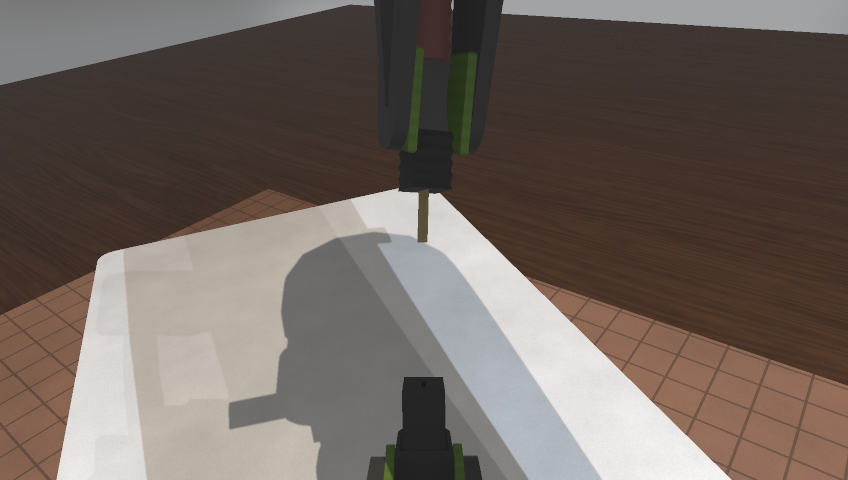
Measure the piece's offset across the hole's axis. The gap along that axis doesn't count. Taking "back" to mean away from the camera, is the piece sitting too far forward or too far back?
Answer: too far forward

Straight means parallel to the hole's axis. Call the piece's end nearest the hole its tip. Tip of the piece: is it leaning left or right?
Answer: Left.

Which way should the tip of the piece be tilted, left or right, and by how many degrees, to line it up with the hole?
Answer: Right, 2 degrees

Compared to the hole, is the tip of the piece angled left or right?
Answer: Left.
